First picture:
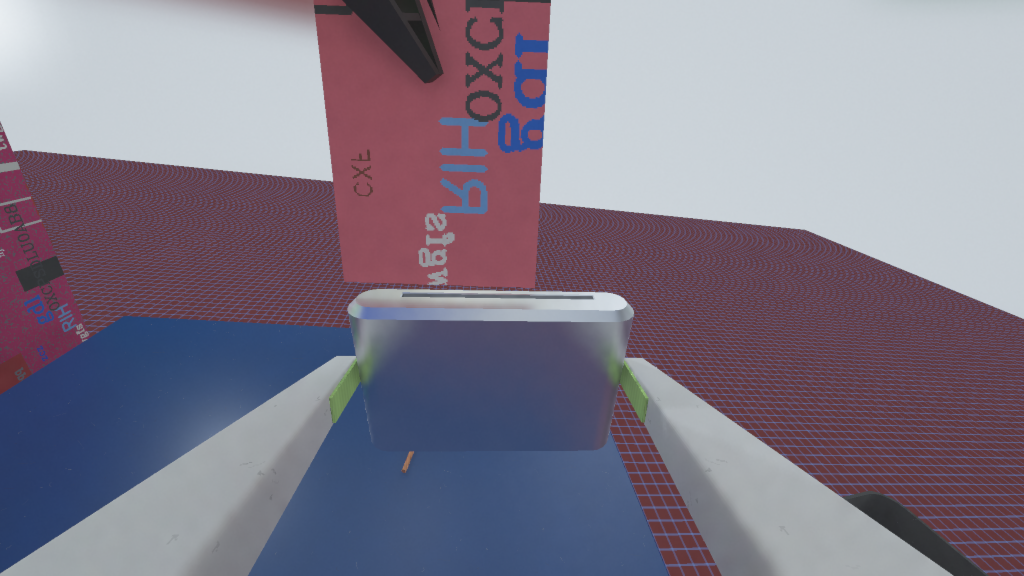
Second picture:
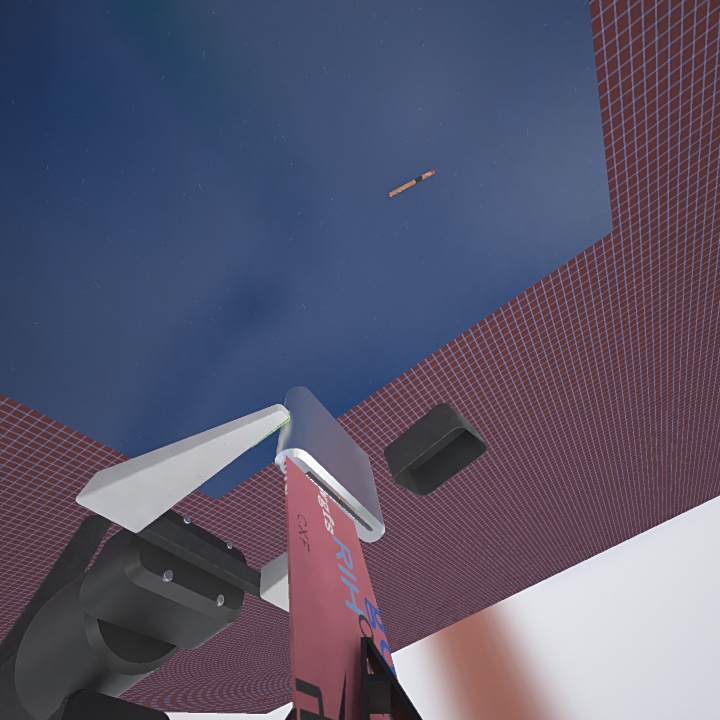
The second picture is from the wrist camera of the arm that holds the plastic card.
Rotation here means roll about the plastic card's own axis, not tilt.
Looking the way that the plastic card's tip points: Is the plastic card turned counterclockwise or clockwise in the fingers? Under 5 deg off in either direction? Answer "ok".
counterclockwise
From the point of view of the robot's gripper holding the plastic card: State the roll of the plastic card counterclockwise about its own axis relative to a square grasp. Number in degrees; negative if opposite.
31
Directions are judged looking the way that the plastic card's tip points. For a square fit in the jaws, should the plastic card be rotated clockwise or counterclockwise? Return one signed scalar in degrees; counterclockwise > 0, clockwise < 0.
-31
